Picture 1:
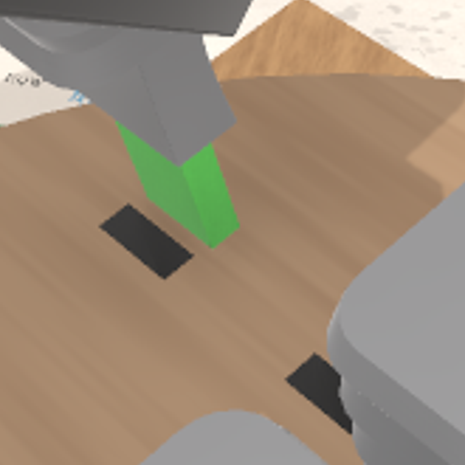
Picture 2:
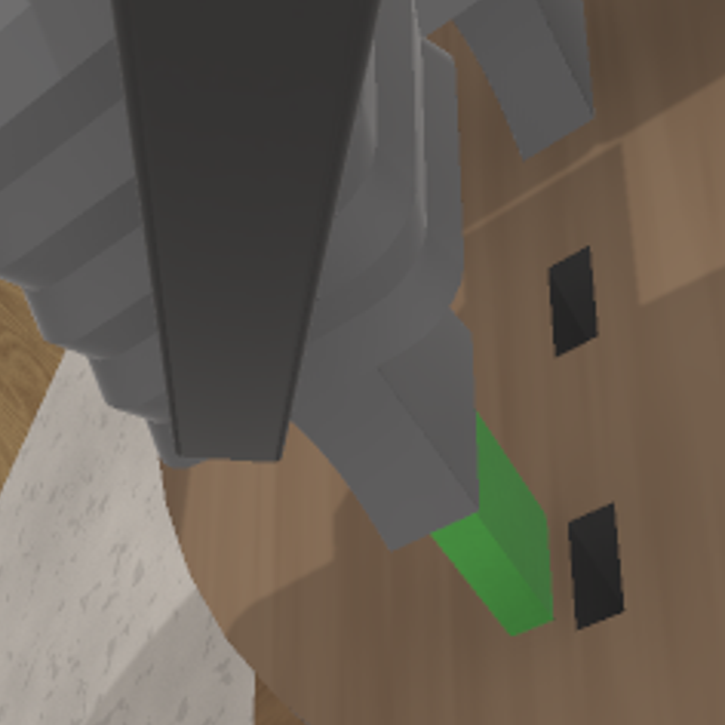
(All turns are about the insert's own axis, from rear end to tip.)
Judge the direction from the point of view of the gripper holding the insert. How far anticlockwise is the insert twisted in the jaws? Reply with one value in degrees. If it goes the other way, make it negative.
0.0
